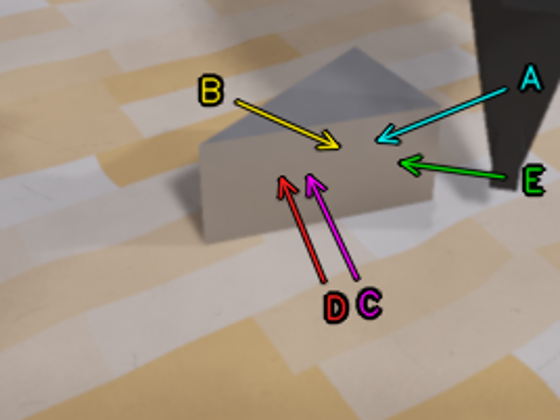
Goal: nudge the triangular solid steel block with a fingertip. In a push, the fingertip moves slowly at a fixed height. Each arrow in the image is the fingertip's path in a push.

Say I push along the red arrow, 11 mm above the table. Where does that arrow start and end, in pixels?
From (323, 281) to (281, 179)

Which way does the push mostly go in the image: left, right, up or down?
up

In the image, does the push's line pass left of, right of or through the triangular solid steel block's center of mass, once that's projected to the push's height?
Left of it

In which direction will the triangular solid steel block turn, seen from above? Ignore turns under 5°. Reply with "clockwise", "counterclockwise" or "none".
clockwise
